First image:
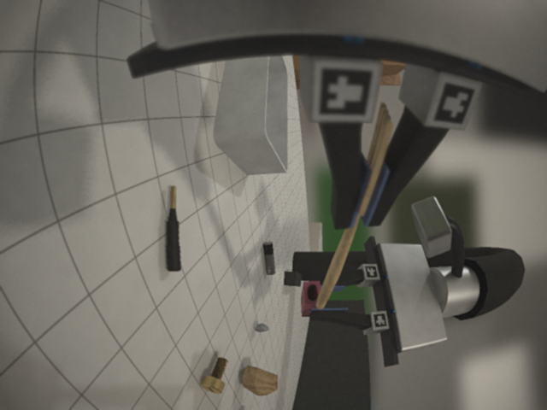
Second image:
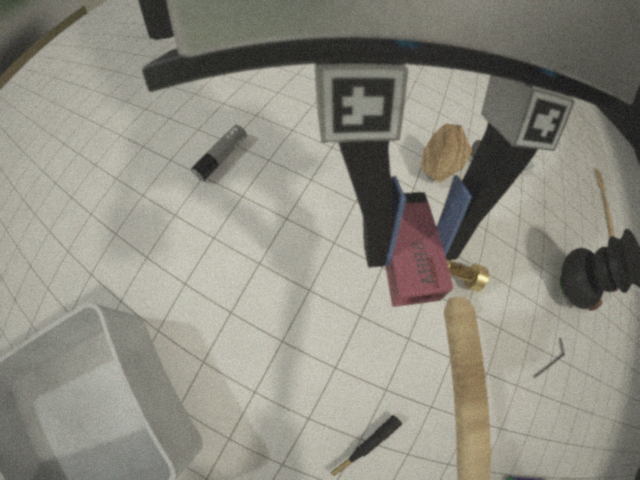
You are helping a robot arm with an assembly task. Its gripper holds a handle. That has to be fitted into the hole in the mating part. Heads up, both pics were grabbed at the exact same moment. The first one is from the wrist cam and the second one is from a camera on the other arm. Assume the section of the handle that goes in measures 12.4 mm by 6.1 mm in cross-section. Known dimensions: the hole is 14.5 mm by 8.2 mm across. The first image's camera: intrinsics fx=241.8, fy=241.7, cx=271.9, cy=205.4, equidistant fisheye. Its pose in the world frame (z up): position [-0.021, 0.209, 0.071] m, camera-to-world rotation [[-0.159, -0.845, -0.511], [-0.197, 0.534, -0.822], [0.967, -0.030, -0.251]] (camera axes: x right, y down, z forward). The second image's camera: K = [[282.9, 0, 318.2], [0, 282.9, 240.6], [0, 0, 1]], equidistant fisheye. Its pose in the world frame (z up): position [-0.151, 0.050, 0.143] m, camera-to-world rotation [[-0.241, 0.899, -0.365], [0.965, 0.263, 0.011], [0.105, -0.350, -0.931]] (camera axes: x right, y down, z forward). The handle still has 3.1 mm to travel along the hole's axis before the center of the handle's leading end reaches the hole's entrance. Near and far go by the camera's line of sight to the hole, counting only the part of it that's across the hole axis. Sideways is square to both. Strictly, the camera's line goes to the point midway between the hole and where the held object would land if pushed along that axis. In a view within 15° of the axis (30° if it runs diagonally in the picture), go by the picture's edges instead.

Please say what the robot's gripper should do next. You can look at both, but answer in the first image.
Swing the handle's rear end 4 degrees nearer to the camera, pivoting on its leading end. Roll it 16 degrees anticlockwise, as seen from its rear end. Move the handle 9 mm to the left and 8 mm further from the camera. Then slide it straight in.
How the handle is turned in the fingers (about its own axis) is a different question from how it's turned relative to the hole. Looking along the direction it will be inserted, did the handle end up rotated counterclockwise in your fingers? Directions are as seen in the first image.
No
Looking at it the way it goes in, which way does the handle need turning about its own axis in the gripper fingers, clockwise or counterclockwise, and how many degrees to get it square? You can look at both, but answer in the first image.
18° counterclockwise
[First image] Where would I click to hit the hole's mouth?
(312,292)
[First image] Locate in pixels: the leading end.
(320,303)
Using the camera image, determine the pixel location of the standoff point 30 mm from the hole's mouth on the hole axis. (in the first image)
(316,277)
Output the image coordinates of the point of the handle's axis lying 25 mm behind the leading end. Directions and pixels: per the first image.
(326,290)
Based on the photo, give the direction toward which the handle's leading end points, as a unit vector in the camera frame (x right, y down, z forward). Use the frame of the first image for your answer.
[0.00, 0.70, 0.71]
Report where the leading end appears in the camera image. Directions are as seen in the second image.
(457,298)
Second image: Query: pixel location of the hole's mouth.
(422,298)
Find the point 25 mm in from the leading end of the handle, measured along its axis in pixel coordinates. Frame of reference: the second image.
(468,371)
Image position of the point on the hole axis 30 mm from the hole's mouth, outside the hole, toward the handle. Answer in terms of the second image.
(436,384)
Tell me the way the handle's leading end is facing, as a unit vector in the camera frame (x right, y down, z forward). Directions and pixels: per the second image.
[0.00, -0.85, 0.53]
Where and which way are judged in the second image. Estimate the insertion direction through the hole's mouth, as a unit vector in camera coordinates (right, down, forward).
[-0.06, -0.87, 0.49]
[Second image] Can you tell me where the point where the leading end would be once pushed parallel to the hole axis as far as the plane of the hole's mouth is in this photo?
(455,290)
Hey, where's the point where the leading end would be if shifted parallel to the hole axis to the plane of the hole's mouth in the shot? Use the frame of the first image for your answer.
(319,304)
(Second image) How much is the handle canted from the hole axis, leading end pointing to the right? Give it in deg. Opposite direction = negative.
2
